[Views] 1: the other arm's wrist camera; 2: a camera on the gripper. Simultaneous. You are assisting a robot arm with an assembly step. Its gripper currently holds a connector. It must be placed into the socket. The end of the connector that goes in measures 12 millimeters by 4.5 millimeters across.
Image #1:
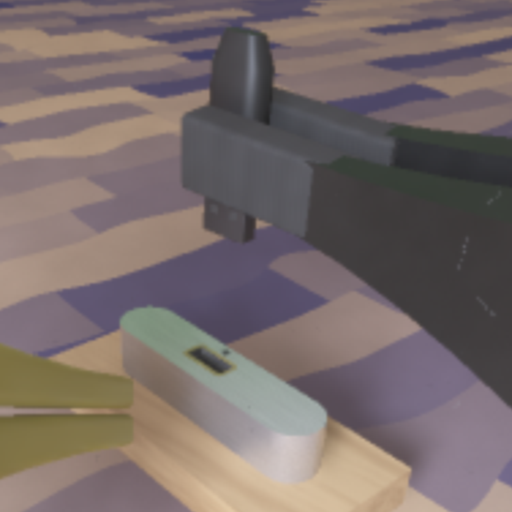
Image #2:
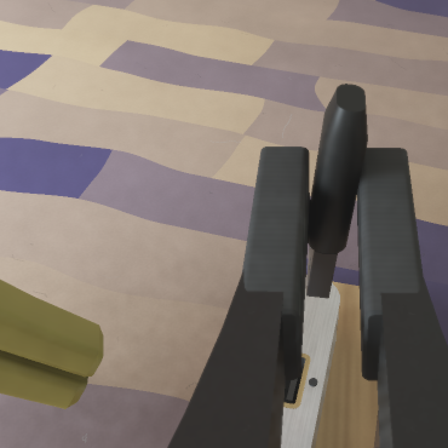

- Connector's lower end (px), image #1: (228, 234)
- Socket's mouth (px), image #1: (210, 360)
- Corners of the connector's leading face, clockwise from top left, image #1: (201, 229), (214, 224), (254, 240), (242, 244)
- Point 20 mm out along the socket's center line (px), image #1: (211, 288)
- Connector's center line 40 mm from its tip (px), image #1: (245, 43)
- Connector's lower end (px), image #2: (318, 275)
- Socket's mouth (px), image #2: (289, 378)
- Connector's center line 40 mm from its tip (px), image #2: (349, 107)
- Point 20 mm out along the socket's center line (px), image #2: (294, 315)
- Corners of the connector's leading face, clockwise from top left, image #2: (308, 253), (329, 255), (328, 299), (305, 297)
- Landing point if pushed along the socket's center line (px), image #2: (308, 383)
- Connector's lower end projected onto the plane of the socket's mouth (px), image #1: (223, 354)
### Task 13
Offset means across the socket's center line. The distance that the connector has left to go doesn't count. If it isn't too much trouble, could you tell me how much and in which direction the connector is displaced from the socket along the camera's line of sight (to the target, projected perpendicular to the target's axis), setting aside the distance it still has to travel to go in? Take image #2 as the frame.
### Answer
0.9 mm toward the camera
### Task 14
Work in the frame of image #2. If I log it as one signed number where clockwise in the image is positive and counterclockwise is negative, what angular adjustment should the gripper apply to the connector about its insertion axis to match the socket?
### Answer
9°
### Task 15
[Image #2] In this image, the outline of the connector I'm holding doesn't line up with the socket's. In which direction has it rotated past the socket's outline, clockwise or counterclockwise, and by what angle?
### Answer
Counterclockwise, 9°.
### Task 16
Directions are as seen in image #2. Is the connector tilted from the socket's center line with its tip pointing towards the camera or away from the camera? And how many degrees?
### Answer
Away, 1 degree
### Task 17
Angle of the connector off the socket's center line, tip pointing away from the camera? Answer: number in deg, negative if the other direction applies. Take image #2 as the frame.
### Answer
1
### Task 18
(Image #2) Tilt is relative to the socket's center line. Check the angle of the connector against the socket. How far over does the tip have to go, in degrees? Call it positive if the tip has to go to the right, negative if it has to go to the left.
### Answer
+4°
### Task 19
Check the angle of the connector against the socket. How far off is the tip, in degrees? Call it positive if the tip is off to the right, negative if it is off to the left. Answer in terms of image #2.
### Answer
-4°
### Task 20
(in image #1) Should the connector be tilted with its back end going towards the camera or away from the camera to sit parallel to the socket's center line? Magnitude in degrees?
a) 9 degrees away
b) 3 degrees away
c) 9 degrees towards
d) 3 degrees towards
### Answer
d
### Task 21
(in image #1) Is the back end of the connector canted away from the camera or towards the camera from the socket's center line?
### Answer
Away
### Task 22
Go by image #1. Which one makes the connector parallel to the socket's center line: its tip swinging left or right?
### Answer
Right
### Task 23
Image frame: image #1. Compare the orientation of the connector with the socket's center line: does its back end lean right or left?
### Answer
Right
